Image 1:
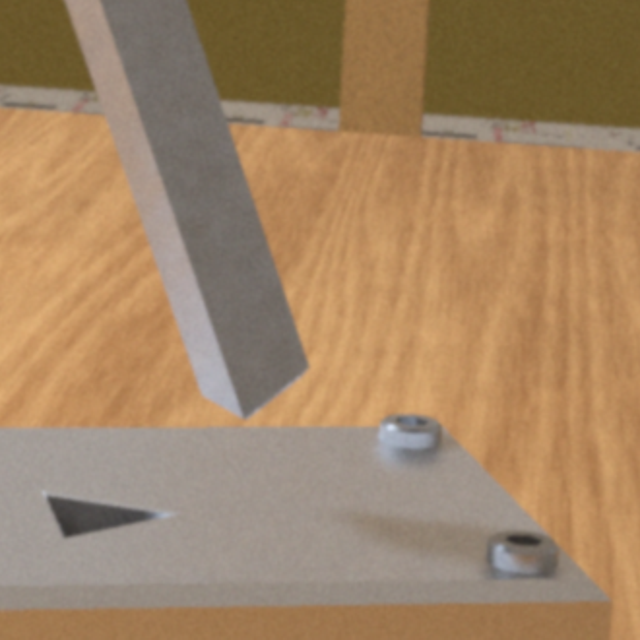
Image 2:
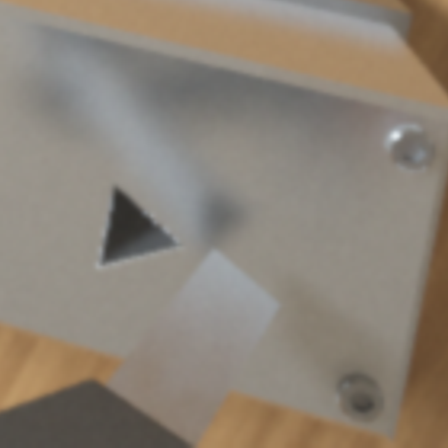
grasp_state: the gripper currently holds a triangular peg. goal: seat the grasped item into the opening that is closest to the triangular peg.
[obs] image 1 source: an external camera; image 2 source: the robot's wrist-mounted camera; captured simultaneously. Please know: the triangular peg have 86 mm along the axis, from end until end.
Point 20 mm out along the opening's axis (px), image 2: (136, 315)
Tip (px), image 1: (253, 398)

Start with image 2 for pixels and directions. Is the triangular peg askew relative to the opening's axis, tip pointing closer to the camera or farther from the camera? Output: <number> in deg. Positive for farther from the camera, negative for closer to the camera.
6.7

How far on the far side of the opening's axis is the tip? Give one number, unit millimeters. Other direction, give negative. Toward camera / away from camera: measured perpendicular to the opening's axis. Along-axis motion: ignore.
3

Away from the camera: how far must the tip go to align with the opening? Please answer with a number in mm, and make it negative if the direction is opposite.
-3
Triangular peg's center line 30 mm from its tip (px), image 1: (134, 52)

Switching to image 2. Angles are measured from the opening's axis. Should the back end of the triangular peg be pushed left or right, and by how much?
Right, 20.4°
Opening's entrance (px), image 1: (96, 513)
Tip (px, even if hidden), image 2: (236, 290)
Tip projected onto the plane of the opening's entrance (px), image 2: (228, 253)
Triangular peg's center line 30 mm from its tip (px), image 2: (156, 406)
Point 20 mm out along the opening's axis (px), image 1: (107, 268)
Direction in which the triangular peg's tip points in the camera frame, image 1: [0.32, 0.93, 0.21]
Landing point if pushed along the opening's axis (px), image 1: (247, 509)

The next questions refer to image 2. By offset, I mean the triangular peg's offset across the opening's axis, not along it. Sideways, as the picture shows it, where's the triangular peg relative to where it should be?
Too far right
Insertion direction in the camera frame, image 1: [-0.05, 0.99, 0.15]
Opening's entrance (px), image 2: (131, 232)

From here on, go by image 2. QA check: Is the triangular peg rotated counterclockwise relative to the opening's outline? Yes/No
Yes

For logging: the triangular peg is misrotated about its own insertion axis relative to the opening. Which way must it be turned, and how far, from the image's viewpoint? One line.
clockwise 10.4 degrees
